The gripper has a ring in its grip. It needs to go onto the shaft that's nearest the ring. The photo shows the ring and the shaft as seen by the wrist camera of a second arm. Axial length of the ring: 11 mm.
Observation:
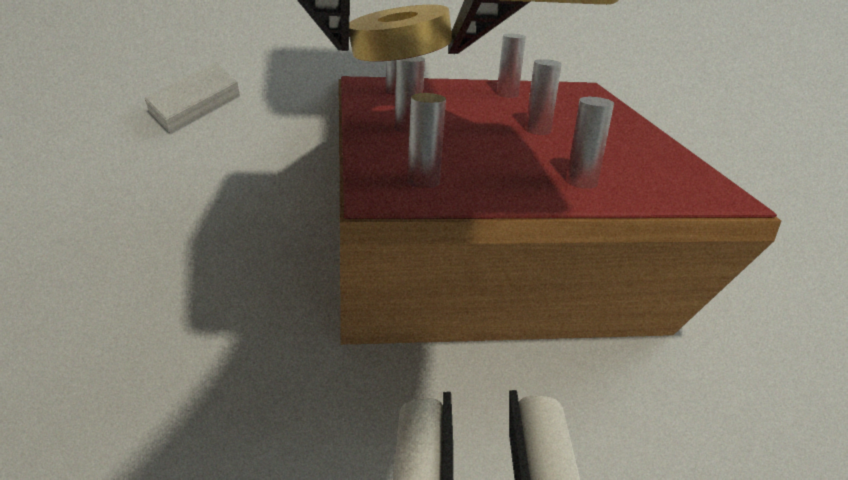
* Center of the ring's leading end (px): (402, 46)
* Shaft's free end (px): (410, 58)
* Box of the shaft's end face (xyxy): [396, 55, 424, 61]
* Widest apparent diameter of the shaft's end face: 28 px
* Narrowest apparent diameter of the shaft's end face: 6 px
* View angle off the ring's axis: 77°
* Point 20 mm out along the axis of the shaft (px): (413, 2)
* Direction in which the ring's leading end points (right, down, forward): [0.15, 0.86, 0.50]
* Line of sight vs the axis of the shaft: 78°
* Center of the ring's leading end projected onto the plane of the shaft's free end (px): (402, 57)
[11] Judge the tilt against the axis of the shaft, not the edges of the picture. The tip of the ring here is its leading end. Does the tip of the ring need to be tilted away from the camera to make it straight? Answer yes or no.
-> no
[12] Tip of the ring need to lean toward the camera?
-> Yes
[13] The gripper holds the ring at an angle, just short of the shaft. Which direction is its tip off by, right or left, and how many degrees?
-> Right, 11 degrees
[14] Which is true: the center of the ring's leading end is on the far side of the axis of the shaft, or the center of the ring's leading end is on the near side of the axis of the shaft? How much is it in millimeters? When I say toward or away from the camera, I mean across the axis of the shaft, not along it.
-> 1.0 mm to the far side
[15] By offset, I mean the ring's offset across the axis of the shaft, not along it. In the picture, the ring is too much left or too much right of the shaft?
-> Too much left
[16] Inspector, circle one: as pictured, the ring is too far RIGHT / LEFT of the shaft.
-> Left
